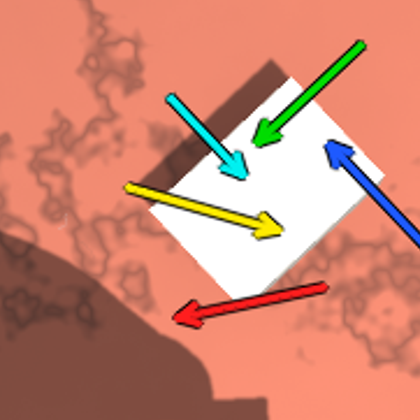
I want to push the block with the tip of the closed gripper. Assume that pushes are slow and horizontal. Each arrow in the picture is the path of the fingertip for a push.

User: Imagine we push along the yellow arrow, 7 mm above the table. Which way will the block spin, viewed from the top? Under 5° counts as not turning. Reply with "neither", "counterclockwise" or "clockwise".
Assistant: counterclockwise
